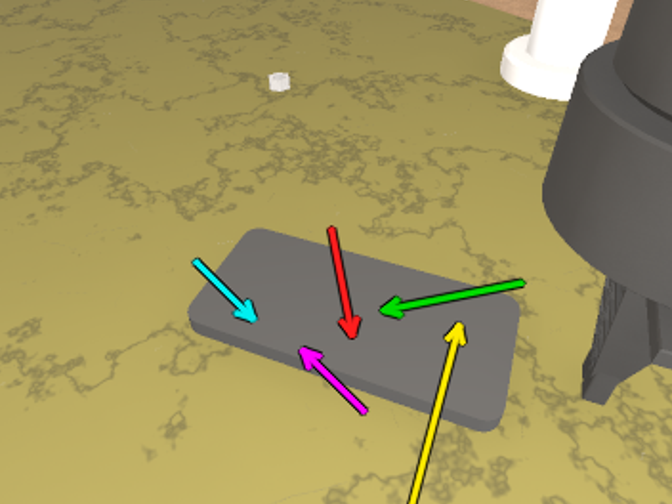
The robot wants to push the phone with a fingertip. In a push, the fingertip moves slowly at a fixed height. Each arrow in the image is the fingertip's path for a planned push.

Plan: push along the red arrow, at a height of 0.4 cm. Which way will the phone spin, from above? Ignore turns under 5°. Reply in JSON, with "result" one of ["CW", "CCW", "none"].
{"result": "CCW"}
